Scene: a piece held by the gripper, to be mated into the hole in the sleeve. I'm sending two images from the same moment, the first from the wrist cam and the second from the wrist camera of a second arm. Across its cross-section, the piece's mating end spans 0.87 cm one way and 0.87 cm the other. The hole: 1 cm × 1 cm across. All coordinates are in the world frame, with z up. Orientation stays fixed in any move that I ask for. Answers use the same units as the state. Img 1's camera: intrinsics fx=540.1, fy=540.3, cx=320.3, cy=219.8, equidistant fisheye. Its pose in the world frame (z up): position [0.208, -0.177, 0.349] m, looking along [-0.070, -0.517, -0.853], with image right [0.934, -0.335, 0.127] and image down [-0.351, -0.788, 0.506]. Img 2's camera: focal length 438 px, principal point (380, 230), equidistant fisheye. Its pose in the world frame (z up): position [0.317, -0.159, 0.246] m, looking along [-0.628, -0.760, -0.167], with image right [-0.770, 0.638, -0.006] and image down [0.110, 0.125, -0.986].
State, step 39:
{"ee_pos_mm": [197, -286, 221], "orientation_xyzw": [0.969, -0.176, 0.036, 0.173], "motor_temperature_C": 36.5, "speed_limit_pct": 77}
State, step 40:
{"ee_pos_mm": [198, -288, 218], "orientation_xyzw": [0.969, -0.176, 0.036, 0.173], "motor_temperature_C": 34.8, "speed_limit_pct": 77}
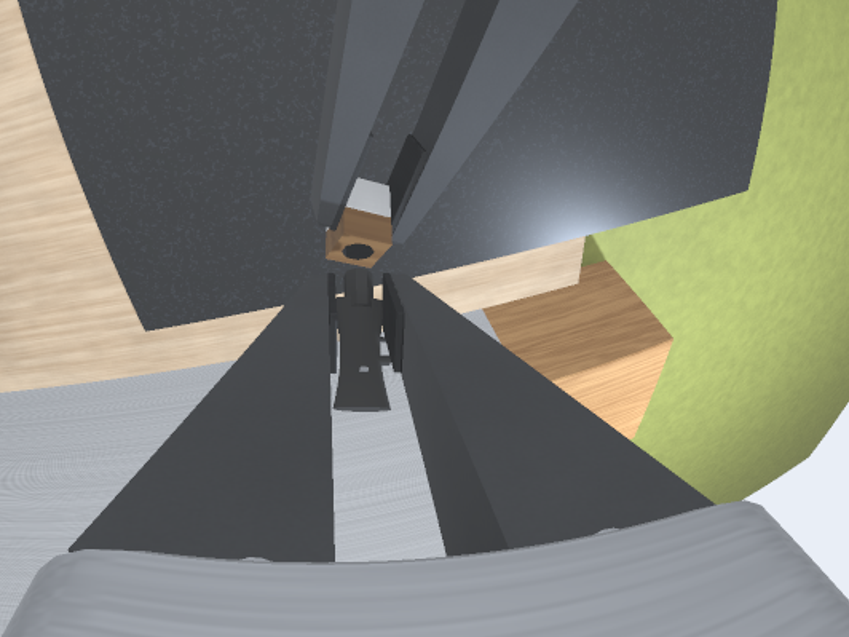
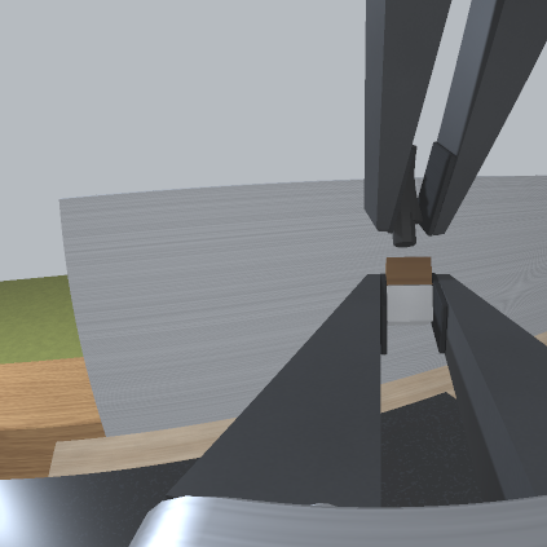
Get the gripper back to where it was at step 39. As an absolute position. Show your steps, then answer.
Now at [198, -288, 218]
Move by [-1, 2, 3]
x: 198 - 1 = 197
y: -288 + 2 = -286
z: 218 + 3 = 221
=> [197, -286, 221]
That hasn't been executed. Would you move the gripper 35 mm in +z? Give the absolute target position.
[198, -288, 253]
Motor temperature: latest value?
34.8 C
